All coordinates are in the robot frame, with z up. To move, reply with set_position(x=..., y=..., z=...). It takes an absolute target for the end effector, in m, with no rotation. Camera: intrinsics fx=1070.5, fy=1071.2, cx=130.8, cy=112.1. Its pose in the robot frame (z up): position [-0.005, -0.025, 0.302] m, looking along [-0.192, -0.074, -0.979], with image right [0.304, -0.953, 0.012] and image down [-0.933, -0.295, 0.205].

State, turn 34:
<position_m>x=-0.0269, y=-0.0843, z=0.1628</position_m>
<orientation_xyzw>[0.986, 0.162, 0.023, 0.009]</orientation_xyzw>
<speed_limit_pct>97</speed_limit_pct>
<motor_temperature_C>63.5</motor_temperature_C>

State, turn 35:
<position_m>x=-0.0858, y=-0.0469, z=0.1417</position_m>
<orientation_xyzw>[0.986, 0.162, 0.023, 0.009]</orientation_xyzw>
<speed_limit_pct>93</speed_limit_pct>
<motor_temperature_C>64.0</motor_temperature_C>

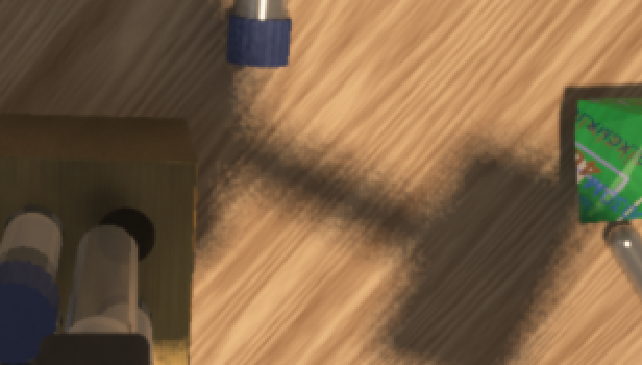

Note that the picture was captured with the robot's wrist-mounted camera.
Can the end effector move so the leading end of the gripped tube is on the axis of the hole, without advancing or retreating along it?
set_position(x=-0.0862, y=-0.0514, z=0.1417)
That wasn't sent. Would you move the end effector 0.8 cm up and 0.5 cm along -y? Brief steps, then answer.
Now at x=-0.0858, y=-0.0469, z=0.1417
Move by x=0.0000, y=-0.0050, z=0.0080
x: -0.0858 + 0.0000 = -0.0858
y: -0.0469 - 0.0050 = -0.0519
z: 0.1417 + 0.0080 = 0.1497
Final answer: set_position(x=-0.0858, y=-0.0519, z=0.1497)
